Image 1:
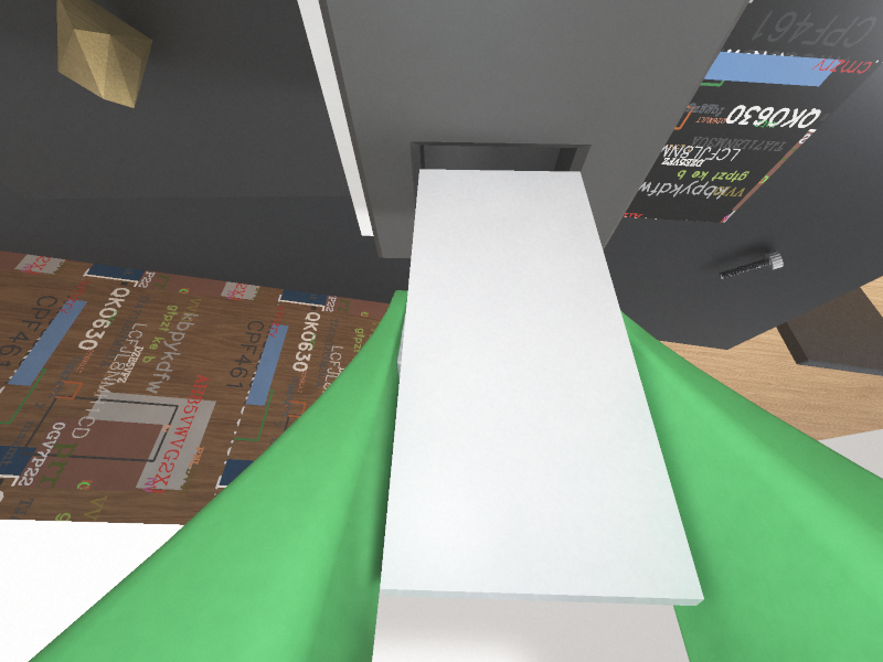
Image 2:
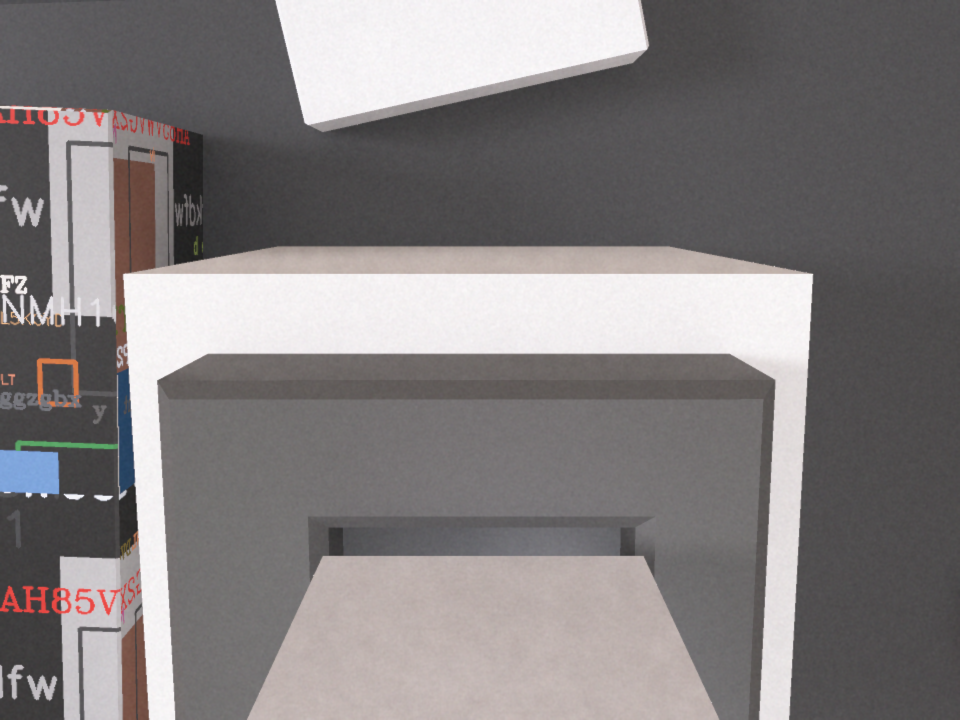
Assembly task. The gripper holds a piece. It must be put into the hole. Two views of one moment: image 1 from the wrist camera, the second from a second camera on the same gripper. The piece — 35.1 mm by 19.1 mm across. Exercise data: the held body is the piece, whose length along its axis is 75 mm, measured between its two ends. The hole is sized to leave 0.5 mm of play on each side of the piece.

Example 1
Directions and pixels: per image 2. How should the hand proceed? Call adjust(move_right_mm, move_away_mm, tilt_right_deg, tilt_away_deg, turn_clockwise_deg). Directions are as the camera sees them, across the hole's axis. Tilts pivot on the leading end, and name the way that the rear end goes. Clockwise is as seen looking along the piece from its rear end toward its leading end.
adjust(-0.1, 0.0, 0, 0, 0)
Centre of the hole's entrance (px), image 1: (493, 190)
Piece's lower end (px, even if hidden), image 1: (493, 204)
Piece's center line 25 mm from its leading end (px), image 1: (499, 285)
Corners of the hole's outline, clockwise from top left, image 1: (419, 150), (579, 153), (553, 222), (423, 220)
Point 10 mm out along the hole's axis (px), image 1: (495, 217)
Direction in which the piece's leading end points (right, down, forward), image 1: [0.03, -0.86, 0.50]
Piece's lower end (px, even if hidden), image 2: (483, 635)
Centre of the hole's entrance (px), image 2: (482, 615)
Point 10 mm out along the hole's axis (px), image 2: (482, 654)
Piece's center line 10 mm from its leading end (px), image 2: (483, 678)
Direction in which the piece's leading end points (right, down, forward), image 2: [0.00, -0.16, 0.99]
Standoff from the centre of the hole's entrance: 5.3 mm
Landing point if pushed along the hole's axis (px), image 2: (482, 615)
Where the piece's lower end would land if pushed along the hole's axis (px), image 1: (492, 190)

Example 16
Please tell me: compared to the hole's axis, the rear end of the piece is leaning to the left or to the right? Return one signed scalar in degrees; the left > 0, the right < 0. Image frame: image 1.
-0.2

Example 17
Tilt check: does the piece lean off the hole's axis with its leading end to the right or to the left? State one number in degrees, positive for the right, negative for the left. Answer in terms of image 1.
-0.2
